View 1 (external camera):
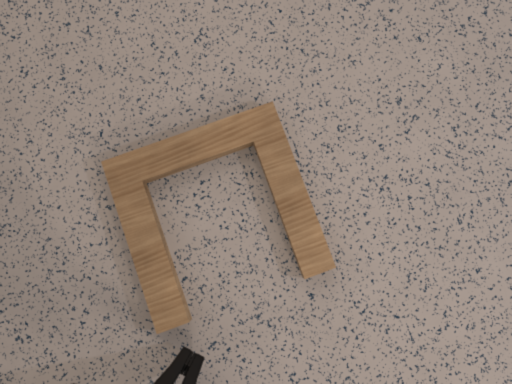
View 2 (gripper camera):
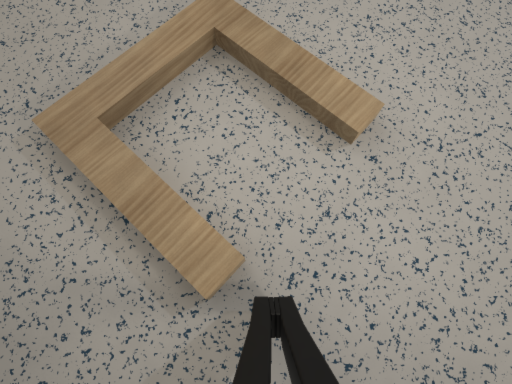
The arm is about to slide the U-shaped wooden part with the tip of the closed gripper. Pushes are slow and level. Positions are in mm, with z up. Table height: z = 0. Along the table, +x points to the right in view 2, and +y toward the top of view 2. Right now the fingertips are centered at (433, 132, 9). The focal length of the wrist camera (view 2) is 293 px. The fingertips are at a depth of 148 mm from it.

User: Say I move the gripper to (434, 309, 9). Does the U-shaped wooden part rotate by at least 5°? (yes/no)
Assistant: yes
